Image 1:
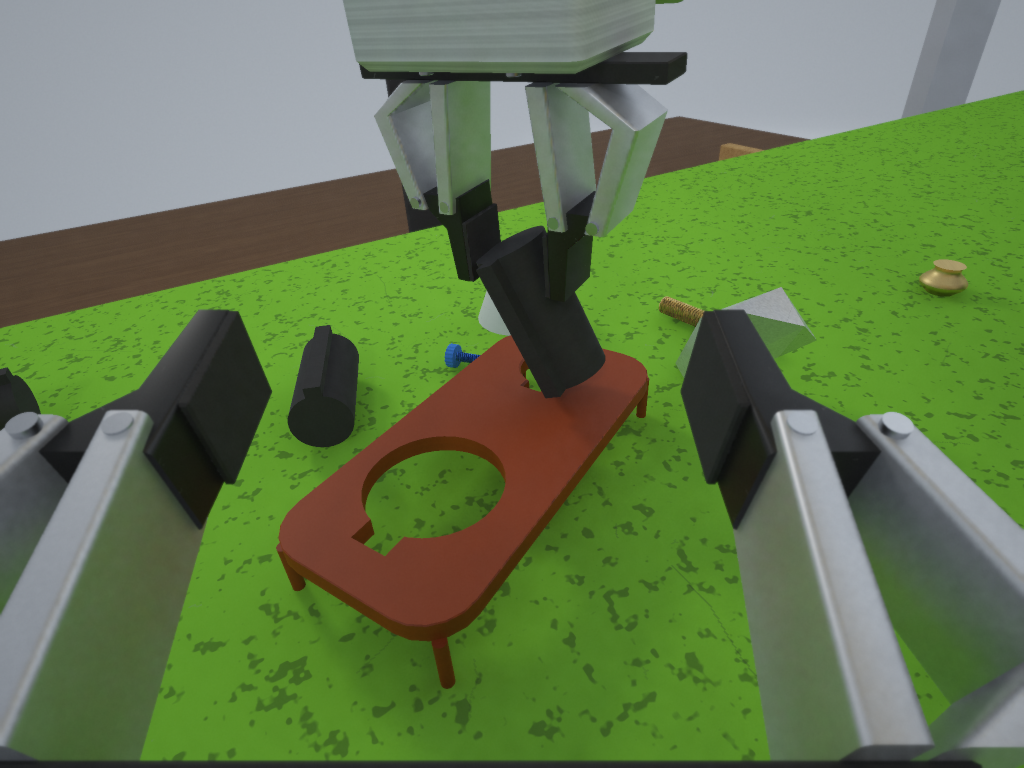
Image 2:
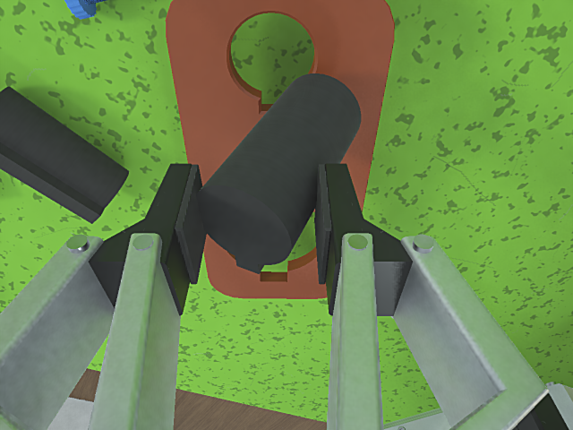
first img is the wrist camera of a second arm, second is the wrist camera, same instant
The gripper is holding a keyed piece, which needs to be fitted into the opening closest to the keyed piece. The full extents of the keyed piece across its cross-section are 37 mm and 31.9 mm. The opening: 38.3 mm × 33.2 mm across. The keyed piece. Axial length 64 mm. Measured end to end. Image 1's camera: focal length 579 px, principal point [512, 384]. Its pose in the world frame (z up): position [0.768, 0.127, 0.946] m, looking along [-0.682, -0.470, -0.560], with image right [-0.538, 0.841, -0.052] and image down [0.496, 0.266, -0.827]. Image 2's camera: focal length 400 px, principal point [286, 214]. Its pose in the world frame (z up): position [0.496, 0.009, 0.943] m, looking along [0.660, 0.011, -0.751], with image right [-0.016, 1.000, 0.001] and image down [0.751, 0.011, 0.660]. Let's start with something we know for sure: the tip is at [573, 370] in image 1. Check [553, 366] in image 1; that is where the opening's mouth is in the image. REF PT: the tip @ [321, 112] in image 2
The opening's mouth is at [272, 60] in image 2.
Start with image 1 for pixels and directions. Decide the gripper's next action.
Tilt the keyed piece's rear end 25 deg right and 6 deg toward the camera, pivoting on its tip. Move the keyed piece 0.96 cm left and 2.26 cm away from the camera. Then slide it straight in.
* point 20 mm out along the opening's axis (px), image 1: [552, 331]
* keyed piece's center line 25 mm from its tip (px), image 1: [550, 324]
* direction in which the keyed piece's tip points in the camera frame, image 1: [0.45, 0.80, 0.39]
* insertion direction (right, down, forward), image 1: [0.05, 0.83, 0.56]
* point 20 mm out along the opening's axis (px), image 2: [270, 81]
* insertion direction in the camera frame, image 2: [0.00, -0.66, 0.75]
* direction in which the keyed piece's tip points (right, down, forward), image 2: [0.41, -0.67, 0.61]
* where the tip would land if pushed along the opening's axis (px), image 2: [319, 98]
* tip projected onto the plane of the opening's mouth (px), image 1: [573, 391]
